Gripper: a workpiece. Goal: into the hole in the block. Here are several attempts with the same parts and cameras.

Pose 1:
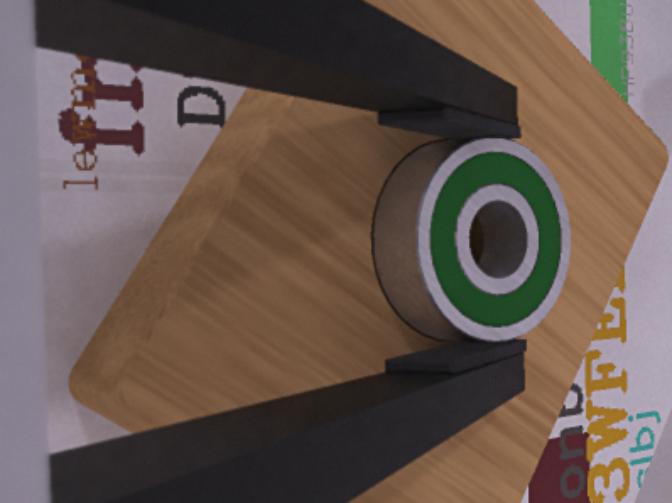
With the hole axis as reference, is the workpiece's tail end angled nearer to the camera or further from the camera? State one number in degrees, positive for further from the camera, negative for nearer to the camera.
0
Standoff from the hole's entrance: 0.1 mm

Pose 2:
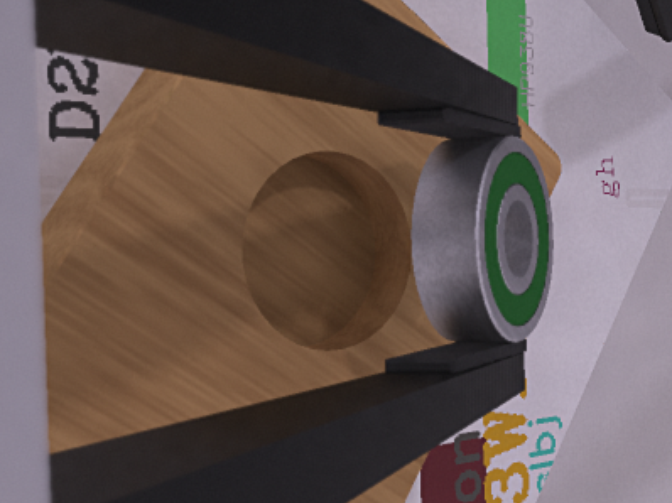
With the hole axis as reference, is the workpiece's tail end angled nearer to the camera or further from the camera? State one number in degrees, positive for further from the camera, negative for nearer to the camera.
26
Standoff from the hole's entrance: 18.0 mm

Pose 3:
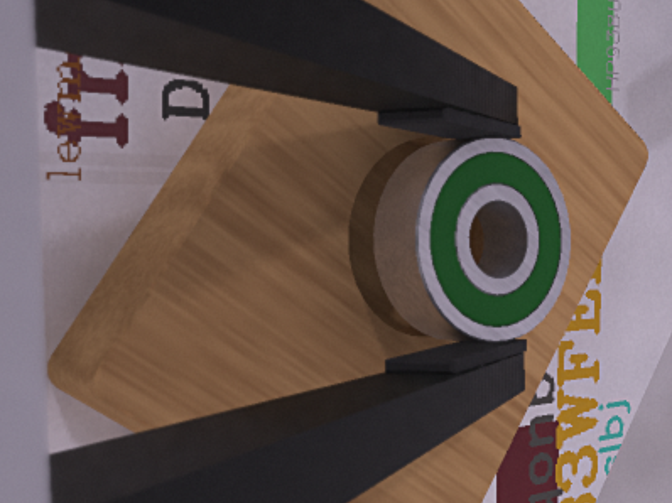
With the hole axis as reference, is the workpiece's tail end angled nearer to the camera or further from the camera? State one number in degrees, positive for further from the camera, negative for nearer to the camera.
0
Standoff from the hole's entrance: 5.5 mm

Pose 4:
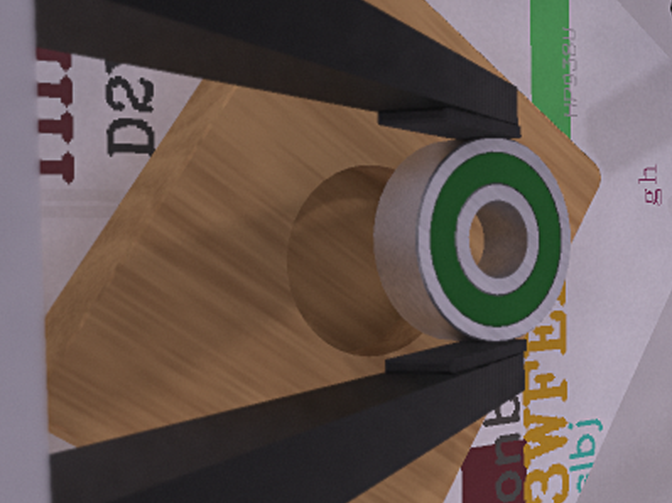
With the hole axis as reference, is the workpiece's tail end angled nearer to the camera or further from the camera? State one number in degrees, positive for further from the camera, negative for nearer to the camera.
3
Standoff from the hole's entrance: 17.6 mm

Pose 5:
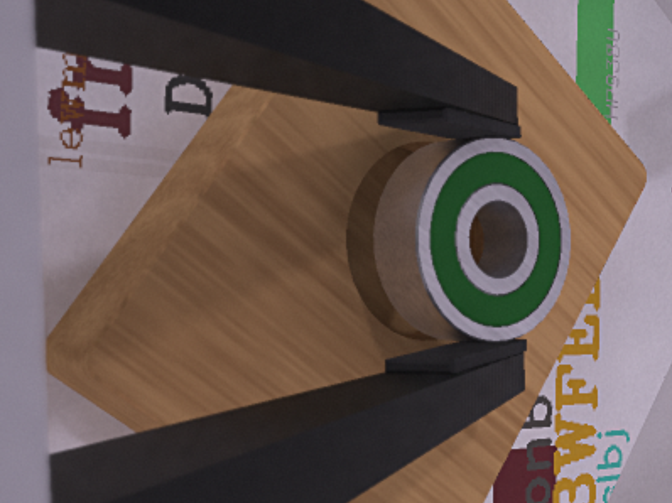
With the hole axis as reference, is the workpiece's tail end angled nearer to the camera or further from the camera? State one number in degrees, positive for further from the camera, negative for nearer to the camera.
0
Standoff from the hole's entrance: 5.9 mm

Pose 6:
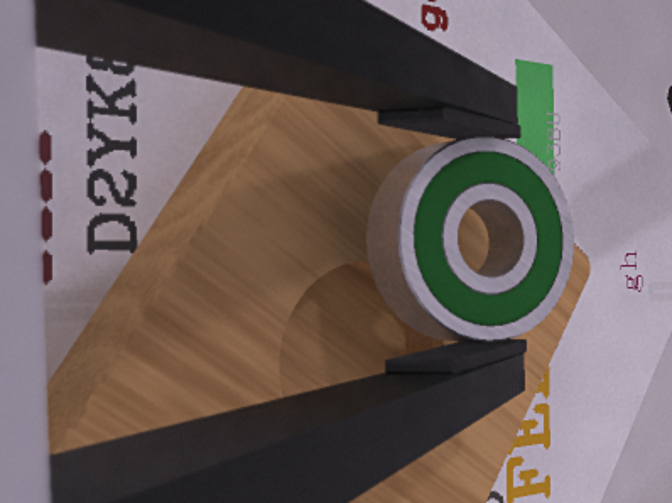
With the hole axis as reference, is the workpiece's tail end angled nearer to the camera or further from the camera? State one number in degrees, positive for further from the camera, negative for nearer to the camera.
-10
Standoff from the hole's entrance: 10.7 mm

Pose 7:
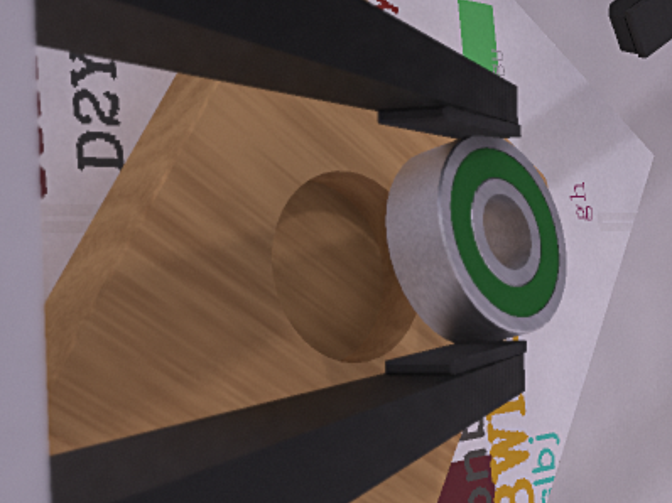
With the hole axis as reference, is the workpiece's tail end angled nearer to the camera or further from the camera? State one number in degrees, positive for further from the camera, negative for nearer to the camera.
7
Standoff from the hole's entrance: 20.2 mm
